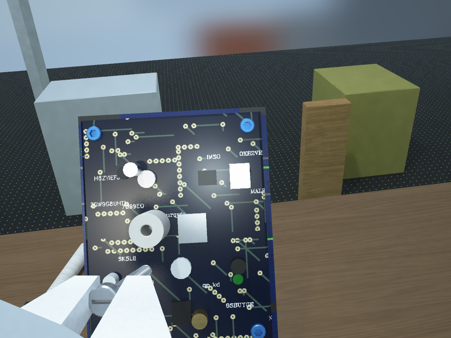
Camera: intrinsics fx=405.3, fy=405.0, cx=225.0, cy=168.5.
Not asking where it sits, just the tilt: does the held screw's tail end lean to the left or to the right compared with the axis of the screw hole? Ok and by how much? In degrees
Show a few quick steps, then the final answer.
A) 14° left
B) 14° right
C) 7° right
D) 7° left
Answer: Tip at (146, 270)
20 mm back along its center line: (111, 295)
If it were straight, that would be at (125, 295)
The difference has a component of 13.9 px to the left
At about 5.35 px/mm, that's 13.9 / 5.35 = 2.6 mm
Its tail end leans asin(2.6 / 20) = 7° that way, so its tip points to the right
So: D
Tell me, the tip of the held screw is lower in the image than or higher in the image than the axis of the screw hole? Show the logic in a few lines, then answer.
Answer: Tip at (146, 270), screw hole at (146, 230)
Gap along the axis ≈ 42.9 mm
Pushed straight in, it lands at (170, 242)
Its miss has a component of 12.0 px toward the bottom of the picture
Scale that way ≈ 2.94 px/mm
Offset = 12.0 / 2.94 = 4.1 mm
So: lower
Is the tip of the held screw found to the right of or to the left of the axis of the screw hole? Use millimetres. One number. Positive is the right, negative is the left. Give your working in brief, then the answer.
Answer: Tip at (146, 270), screw hole at (146, 230)
Gap along the axis ≈ 42.9 mm
Pushed straight in, it lands at (170, 242)
Its miss has a component of 24.7 px to the right
Scale that way ≈ 2.93 px/mm
Offset = 24.7 / 2.93 = 8.4 mm
So: 8.4
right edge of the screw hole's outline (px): (151, 230)
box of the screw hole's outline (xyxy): [140, 225, 151, 236]
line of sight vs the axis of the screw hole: 13°
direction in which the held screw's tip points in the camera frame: [0.13, 0.02, 0.99]
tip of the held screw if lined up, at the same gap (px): (110, 253)
